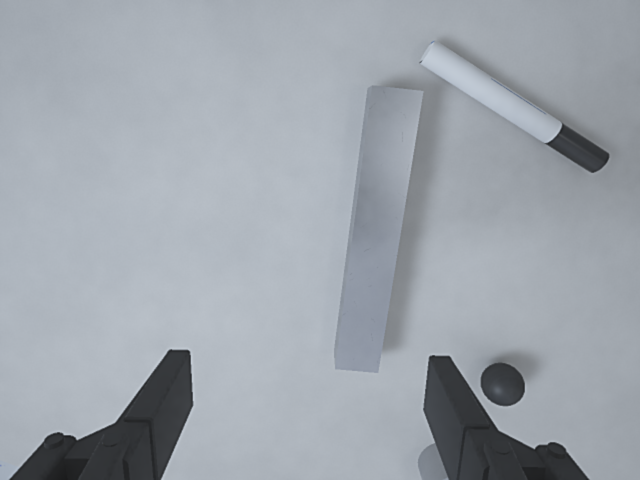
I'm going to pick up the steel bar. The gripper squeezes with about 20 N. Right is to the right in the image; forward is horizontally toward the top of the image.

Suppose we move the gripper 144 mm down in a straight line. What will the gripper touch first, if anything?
The steel bar
